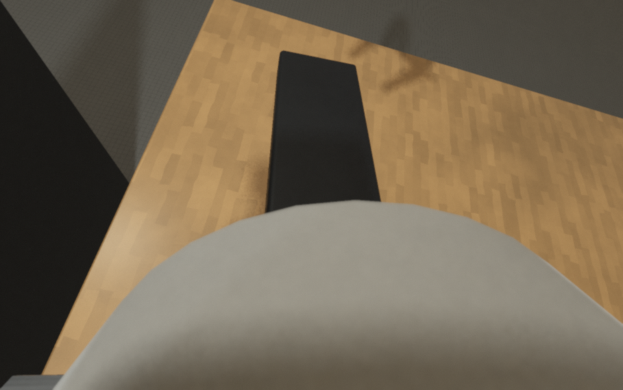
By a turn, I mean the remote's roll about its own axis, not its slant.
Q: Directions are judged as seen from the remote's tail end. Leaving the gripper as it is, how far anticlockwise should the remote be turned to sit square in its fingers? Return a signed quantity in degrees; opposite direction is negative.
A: 12
